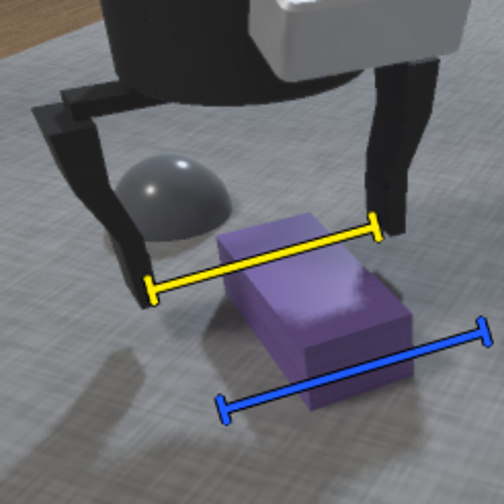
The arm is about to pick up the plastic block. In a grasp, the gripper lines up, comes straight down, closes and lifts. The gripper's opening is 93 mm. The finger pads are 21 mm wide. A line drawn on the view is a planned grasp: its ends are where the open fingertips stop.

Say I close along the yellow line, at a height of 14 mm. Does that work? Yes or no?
Yes
